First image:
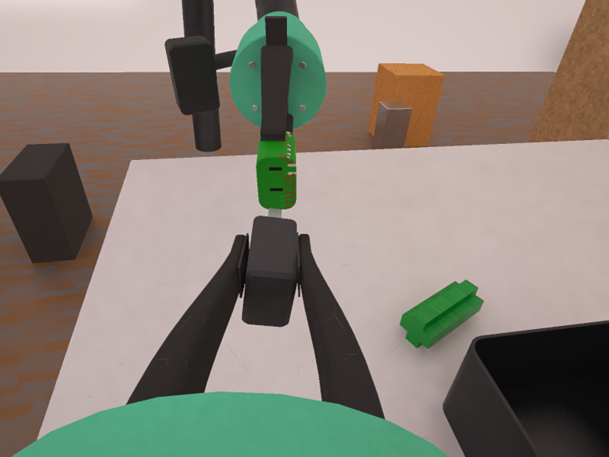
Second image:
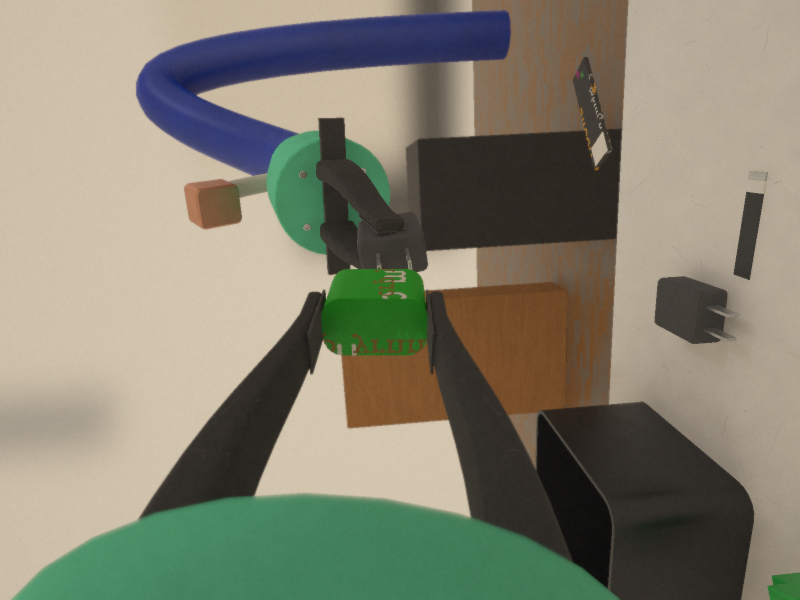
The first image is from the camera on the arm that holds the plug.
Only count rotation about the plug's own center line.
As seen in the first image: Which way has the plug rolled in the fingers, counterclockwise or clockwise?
Clockwise
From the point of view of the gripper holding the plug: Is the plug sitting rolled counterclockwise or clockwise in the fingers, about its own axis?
Clockwise
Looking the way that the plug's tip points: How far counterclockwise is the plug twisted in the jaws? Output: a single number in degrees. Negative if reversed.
-9
